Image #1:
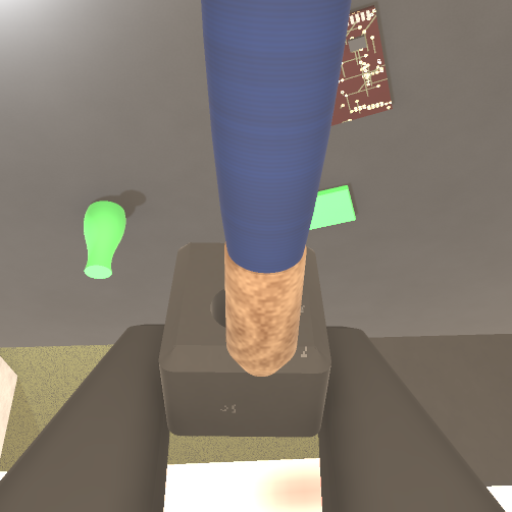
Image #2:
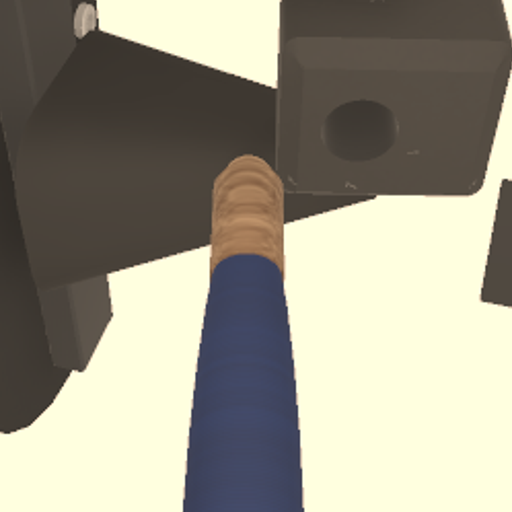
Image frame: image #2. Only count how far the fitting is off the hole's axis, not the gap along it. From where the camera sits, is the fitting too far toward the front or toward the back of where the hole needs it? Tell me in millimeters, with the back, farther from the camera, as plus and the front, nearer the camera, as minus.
+1.2 mm
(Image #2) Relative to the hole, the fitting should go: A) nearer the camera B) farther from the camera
A
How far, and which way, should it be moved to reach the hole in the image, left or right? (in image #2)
12.1 mm right
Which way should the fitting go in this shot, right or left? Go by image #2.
It should go right.
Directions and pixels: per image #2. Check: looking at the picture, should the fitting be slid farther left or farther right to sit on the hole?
Farther right
